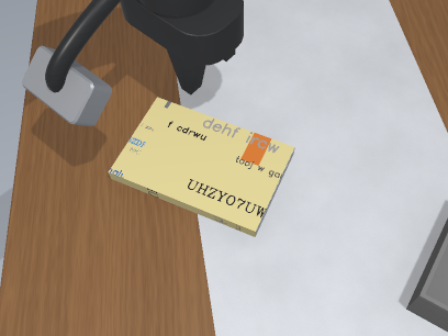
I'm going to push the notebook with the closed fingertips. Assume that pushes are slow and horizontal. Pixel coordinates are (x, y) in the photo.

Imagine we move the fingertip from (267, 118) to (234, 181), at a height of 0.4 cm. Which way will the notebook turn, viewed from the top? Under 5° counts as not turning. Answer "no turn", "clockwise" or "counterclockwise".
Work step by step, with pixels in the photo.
In the photo, it goes mostly down.
The center of mass is at (203, 162).
The push's line passes right of the center of mass.
Pushing down, right of the center of mass, turns it clockwise.
Answer: clockwise
